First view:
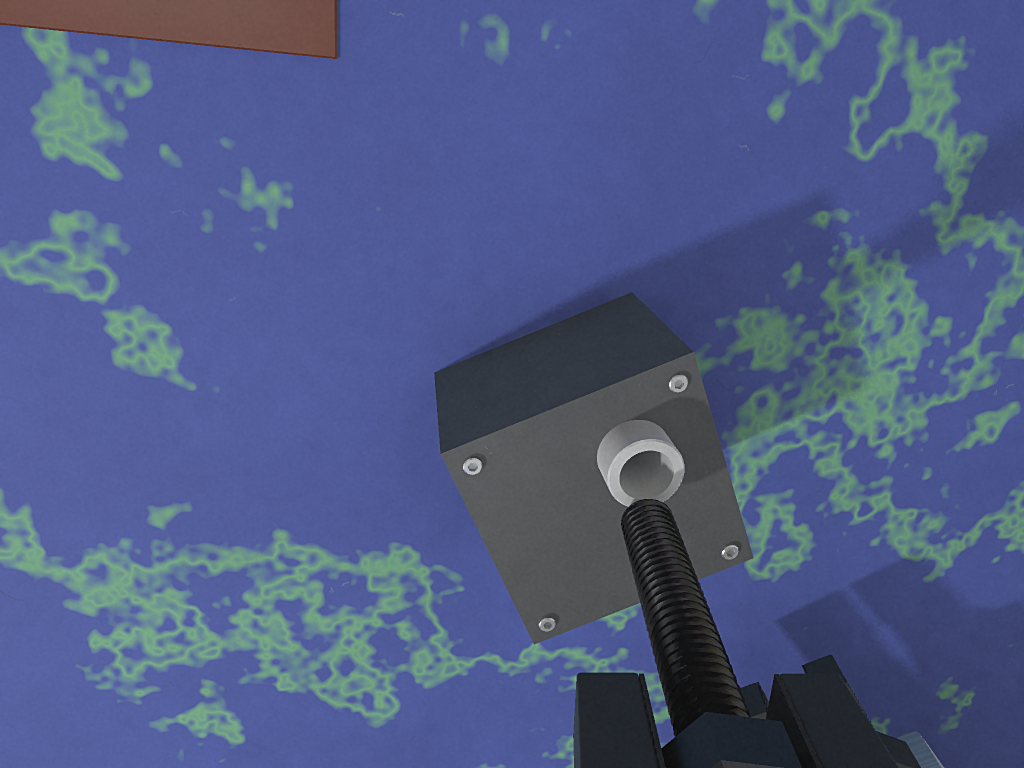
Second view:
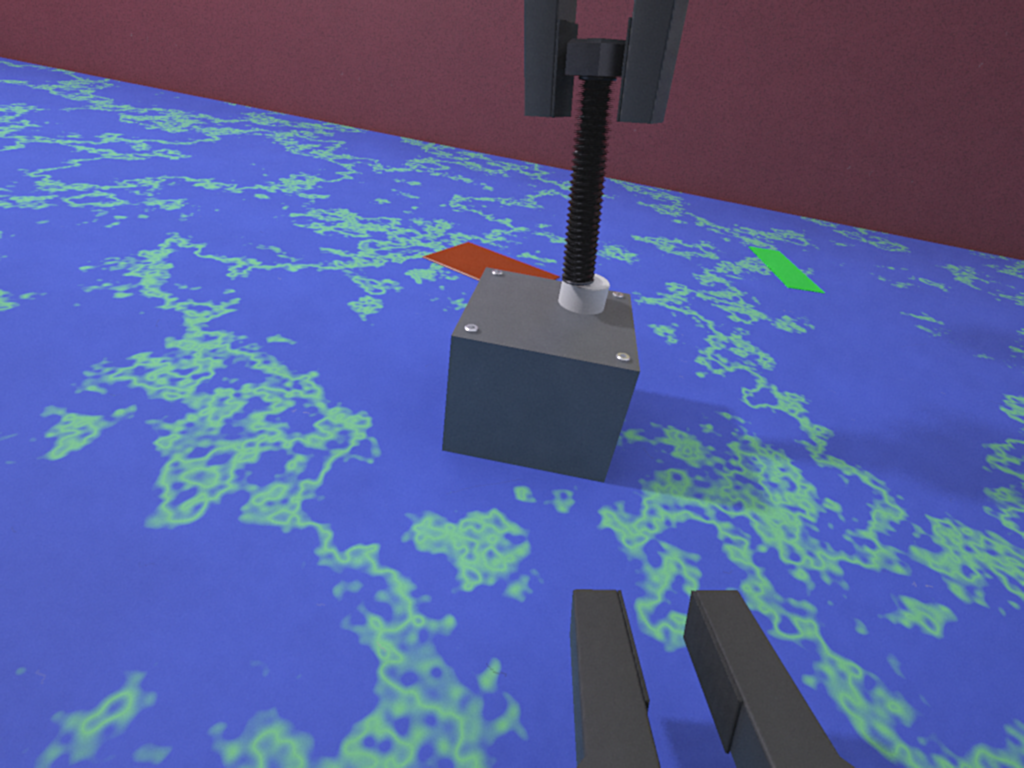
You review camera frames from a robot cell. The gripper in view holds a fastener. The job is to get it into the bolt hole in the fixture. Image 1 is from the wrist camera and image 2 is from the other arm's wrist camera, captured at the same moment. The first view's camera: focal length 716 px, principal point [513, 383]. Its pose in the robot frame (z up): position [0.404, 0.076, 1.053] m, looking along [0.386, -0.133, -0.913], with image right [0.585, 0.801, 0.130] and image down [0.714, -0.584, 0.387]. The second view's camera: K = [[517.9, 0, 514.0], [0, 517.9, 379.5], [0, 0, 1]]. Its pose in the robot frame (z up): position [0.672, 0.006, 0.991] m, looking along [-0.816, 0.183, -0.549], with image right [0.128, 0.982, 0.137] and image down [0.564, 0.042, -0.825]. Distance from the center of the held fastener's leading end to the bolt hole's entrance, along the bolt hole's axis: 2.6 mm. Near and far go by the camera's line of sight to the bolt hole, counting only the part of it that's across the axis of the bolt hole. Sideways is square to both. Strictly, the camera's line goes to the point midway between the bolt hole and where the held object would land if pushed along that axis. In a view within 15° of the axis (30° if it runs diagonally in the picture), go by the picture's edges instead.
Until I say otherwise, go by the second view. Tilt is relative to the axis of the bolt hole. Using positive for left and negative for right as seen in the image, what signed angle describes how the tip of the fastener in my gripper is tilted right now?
-6.6°

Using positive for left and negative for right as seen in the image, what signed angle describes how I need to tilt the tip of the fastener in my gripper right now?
6.6°

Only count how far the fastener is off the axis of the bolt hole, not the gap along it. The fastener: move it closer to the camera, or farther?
Farther

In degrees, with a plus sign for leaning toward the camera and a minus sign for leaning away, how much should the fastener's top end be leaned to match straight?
+3.1°
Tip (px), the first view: [646, 520]
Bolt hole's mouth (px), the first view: [646, 475]
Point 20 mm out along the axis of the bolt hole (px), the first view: [677, 527]
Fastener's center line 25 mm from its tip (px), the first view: [669, 592]
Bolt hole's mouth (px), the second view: [586, 279]
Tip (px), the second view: [577, 280]
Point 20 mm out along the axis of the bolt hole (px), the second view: [598, 226]
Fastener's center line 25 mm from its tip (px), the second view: [584, 208]
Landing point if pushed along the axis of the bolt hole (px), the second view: [576, 287]
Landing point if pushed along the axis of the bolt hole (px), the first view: [643, 513]
